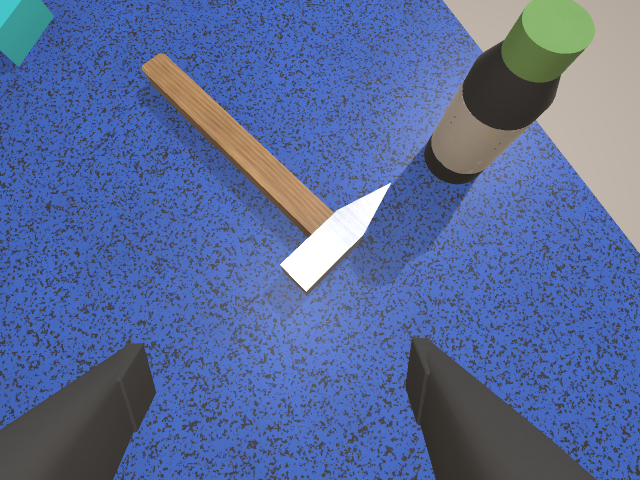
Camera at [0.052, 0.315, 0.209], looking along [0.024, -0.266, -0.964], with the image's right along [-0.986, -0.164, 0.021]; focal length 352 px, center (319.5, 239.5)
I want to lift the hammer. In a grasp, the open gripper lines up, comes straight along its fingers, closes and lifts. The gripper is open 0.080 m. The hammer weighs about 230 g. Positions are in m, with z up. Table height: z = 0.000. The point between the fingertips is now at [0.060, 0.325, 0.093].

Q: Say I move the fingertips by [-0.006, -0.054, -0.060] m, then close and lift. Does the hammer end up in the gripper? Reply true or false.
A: false

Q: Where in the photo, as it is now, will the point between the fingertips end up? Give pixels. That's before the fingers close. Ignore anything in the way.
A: [323, 250]

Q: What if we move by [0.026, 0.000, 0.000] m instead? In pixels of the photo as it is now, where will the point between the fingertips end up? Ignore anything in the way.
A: [198, 351]

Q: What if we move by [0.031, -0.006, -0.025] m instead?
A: [210, 331]

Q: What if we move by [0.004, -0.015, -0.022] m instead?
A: [281, 319]

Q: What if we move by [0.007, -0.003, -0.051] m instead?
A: [277, 347]

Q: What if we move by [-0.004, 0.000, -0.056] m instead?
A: [298, 357]

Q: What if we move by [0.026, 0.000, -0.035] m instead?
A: [225, 348]
